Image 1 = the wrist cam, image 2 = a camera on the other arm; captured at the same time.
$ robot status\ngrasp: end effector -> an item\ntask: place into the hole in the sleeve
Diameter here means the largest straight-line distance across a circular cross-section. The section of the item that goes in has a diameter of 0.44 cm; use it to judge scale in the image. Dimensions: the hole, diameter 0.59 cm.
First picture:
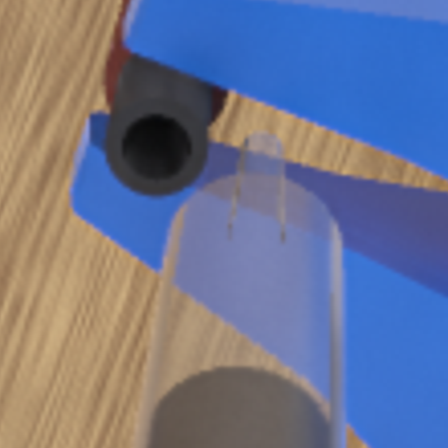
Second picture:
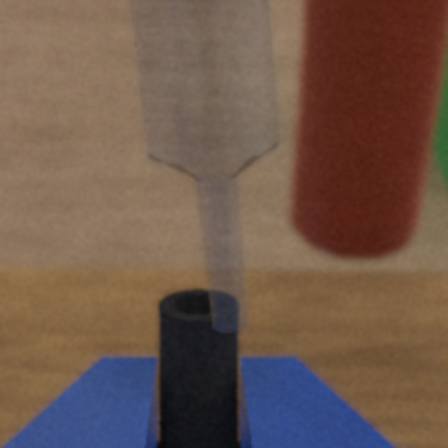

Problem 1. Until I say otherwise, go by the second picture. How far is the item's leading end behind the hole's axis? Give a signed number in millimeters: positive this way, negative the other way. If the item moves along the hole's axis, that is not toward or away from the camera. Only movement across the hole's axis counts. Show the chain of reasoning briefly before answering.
The second picture: tip at (230, 325), hole at (198, 304)
The first picture: tip at (262, 150), hole at (156, 147)
Let g be the gap along the axis, d the offset away from the second picture's camera, and s the offset to the right in the second picture
s ≈ 3.4 mm
In the second picture it looks -2.1 mm out along the axis: 0.92 g + 0.39 d - 0.01 s = -2.1
In the first picture it looks 8.9 mm across the axis (right is positive): -0.98 d + 0.22 s = 8.9
Solving: g = 1.3 mm, d = -8.3 mm
Final answer: -8.3
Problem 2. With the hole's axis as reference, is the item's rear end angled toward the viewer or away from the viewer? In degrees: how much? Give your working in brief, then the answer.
Tip at (230, 325)
30 mm back along its center line: (202, 31)
If it were straight, that would be at (232, 29)
The difference has a component of 0.0 px away from the viewer
At about 1.16 px/mm, that's 0.0 / 1.16 = 0.0 mm
Its rear end leans asin(0.0 / 30) = 0° that way
Final answer: 0°
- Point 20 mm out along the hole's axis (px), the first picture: (143, 235)
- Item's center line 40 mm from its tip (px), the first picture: (242, 408)
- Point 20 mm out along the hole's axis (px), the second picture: (198, 125)
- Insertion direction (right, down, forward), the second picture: [0.00, 0.99, 0.16]
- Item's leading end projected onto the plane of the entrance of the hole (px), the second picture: (230, 336)
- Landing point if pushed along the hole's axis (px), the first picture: (262, 145)
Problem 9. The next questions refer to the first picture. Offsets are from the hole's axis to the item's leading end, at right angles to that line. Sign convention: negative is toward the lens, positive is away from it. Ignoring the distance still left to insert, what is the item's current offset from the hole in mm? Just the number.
-0.8
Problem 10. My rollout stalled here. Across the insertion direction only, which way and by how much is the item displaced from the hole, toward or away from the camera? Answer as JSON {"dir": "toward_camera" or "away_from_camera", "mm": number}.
{"dir": "toward_camera", "mm": 0.8}
